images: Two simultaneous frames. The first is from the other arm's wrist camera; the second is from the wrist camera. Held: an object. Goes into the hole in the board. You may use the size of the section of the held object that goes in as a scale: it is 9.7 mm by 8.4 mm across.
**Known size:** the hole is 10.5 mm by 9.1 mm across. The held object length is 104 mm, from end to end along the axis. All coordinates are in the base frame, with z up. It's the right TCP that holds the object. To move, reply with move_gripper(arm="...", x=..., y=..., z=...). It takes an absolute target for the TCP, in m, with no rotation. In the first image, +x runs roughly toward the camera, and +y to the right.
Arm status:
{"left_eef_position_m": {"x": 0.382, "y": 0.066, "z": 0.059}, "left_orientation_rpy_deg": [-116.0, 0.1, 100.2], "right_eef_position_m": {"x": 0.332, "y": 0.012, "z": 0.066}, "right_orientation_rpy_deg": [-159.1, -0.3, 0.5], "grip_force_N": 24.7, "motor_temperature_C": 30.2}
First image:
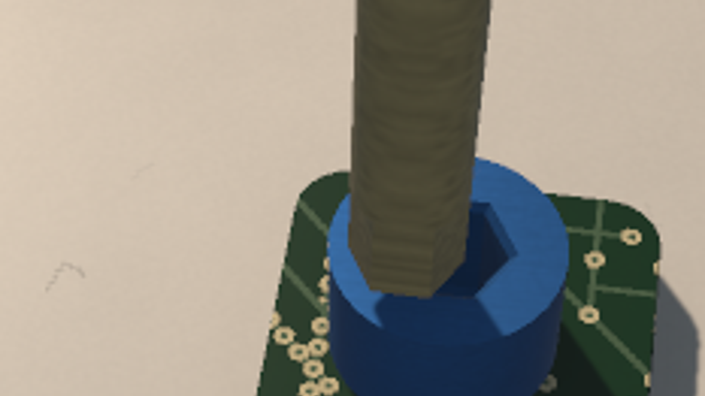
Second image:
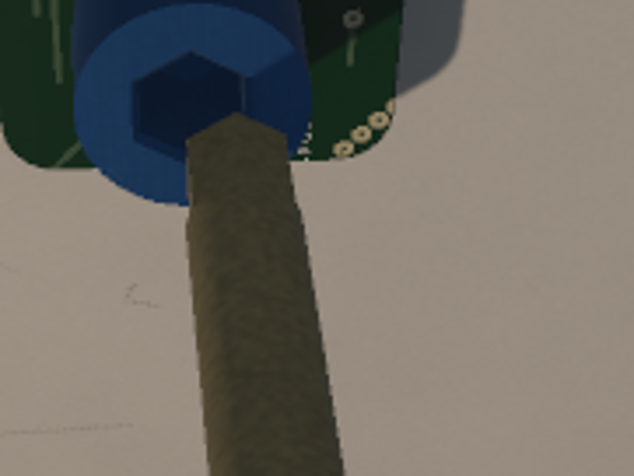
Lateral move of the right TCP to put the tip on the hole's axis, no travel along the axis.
move_gripper(arm="right", x=0.328, y=0.015, z=0.066)
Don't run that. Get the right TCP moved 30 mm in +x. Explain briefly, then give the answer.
Now at {"x": 0.332, "y": 0.012, "z": 0.066}
Move by {"x": 0.030, "y": 0.000, "z": 0.000}
x: 0.332 + 0.030 = 0.362
y: 0.012 + 0.000 = 0.012
z: 0.066 + 0.000 = 0.066
Answer: move_gripper(arm="right", x=0.362, y=0.012, z=0.066)
